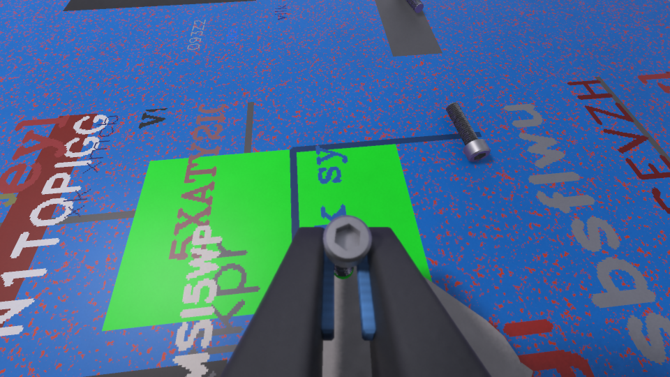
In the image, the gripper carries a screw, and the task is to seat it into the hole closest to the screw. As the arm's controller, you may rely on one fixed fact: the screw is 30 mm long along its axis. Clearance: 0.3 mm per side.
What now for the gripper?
It's lined up and straight, so guide it straight in.

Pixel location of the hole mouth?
(342, 267)

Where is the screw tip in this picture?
(342, 266)

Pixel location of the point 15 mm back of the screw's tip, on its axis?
(344, 254)

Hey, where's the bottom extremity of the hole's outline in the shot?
(343, 279)

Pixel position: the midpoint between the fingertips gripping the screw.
(344, 232)

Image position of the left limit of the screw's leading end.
(332, 266)

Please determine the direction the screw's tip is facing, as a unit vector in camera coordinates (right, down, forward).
[0.00, 0.46, 0.89]

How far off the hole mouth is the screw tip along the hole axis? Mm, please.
Unclear from nearly end-on: about 0 to 6 mm. A side view would settle it.

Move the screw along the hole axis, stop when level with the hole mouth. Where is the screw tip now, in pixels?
(342, 267)

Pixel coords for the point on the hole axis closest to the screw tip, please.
(343, 266)

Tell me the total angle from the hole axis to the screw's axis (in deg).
0
